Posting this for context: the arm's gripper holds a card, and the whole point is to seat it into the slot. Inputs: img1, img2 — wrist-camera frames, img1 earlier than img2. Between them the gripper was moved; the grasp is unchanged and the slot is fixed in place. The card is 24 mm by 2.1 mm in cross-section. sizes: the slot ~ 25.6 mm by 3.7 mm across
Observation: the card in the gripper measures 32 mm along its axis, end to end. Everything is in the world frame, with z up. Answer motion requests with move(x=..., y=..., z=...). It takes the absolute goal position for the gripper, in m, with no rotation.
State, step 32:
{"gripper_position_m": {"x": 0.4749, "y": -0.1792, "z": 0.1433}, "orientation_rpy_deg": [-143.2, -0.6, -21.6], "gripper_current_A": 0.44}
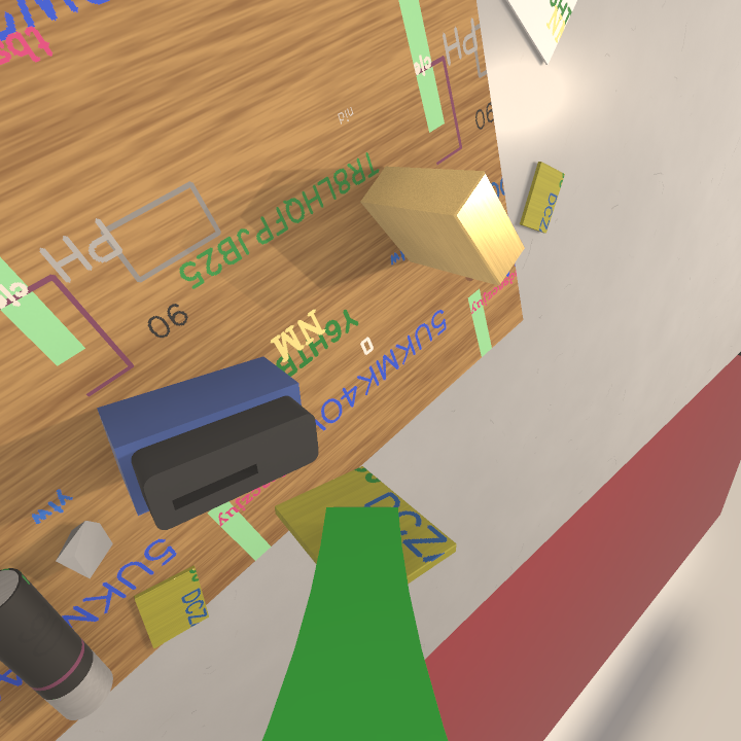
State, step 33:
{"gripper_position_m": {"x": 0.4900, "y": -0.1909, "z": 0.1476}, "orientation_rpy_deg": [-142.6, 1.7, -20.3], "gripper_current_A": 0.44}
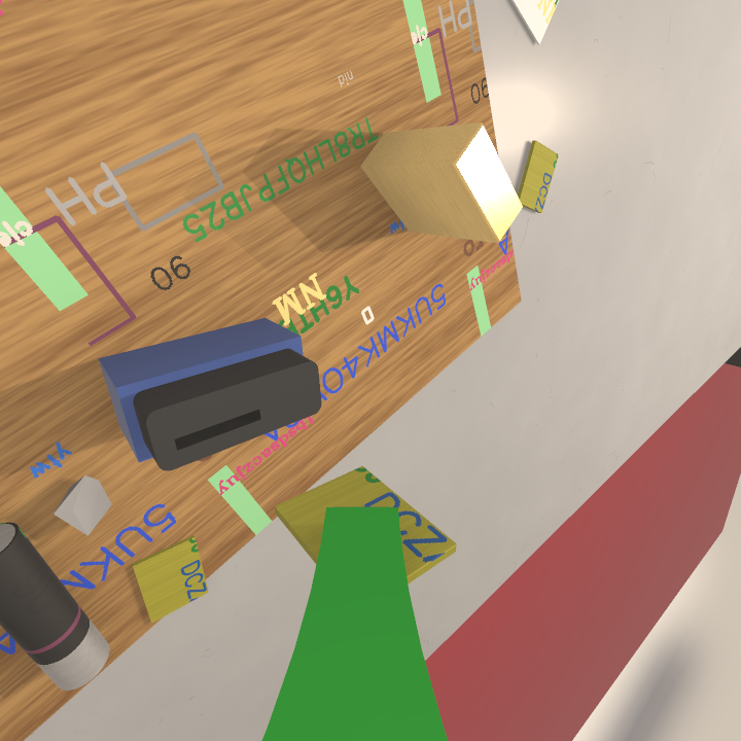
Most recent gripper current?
0.44 A

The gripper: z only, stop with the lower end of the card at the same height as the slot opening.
move(x=0.4900, y=-0.1909, z=0.1048)

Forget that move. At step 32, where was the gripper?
{"x": 0.4749, "y": -0.1792, "z": 0.1433}
